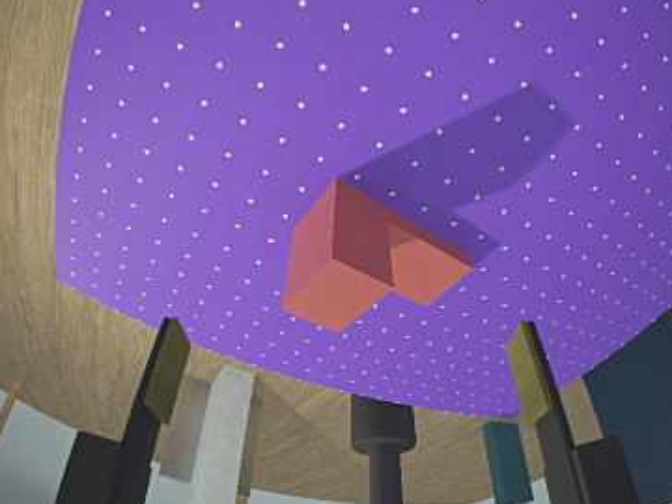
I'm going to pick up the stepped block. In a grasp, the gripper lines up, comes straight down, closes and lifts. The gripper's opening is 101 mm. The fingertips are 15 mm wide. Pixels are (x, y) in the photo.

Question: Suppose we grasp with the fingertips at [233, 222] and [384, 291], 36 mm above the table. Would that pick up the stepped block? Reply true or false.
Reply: true
